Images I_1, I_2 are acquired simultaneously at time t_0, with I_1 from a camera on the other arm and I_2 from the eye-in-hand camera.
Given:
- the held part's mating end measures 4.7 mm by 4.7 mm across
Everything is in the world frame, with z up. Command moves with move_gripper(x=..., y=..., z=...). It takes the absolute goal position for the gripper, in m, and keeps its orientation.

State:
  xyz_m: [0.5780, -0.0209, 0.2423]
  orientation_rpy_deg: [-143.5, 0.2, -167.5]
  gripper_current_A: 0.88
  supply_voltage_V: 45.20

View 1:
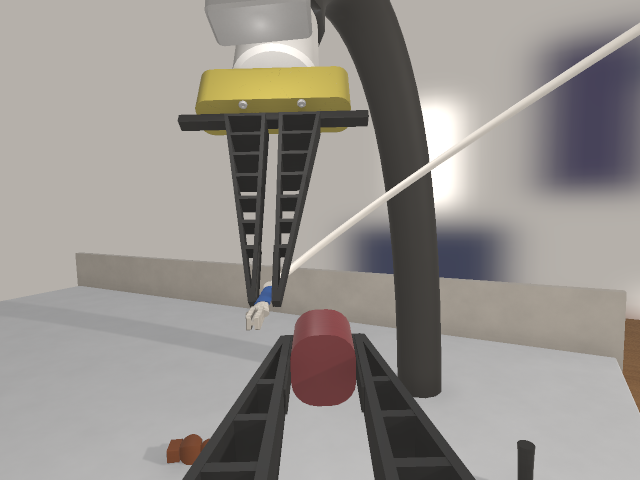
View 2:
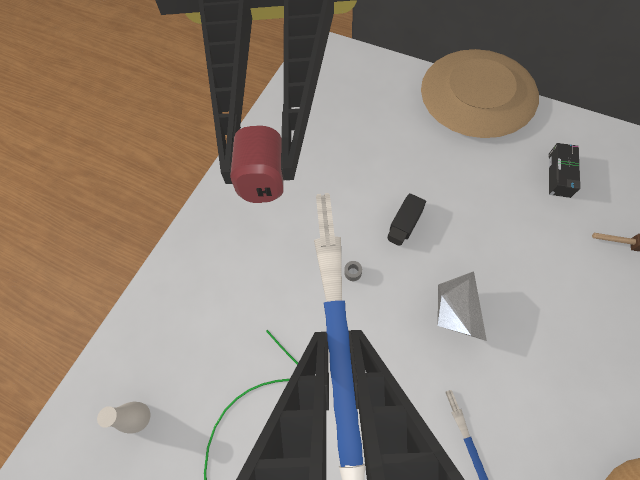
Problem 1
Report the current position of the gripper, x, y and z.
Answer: [0.5780, -0.0209, 0.2423]
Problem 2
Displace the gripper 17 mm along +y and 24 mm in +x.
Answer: move_gripper(x=0.6020, y=-0.0039, z=0.2423)
